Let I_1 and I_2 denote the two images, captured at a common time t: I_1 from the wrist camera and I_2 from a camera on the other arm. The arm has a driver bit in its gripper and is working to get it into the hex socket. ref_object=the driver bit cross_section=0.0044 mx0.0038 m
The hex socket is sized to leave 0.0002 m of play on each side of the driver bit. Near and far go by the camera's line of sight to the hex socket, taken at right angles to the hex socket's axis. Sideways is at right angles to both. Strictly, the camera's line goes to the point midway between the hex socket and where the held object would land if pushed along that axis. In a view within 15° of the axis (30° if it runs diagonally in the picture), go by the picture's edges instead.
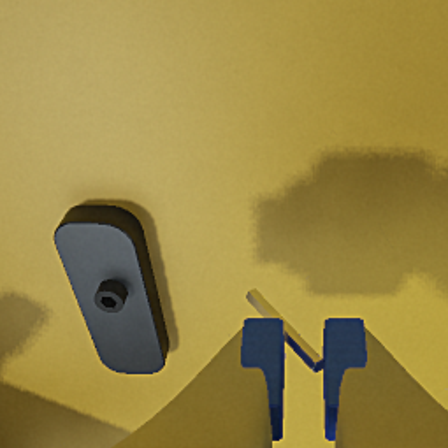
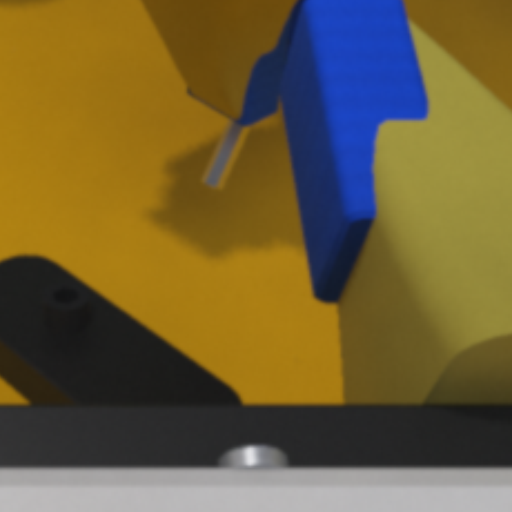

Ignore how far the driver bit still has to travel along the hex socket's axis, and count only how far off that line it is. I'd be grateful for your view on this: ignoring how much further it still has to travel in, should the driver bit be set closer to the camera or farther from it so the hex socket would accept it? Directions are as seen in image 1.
farther

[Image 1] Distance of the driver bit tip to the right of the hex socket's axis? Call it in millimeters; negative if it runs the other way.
+37.3

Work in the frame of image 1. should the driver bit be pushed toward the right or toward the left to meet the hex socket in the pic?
toward the left

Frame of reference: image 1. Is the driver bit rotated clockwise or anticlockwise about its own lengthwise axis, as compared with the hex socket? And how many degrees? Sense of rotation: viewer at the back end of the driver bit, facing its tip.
Unclear from this view: somewhere between 13° clockwise and 20° anticlockwise. I'd look again from closer, or from another side.
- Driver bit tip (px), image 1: [251, 294]
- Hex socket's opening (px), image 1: [108, 302]
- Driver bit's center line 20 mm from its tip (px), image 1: [290, 336]
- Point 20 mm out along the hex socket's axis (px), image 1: [87, 351]
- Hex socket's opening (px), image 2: [65, 295]
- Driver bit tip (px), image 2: [211, 185]
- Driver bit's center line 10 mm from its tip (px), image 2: [232, 139]
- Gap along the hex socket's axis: 2.5 mm
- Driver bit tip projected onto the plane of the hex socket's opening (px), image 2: [210, 196]
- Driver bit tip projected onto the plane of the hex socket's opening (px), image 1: [252, 288]

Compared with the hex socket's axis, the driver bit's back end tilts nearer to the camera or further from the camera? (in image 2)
Further

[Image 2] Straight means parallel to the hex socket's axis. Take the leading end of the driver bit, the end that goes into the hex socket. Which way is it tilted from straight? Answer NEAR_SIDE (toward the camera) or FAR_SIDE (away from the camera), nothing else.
NEAR_SIDE
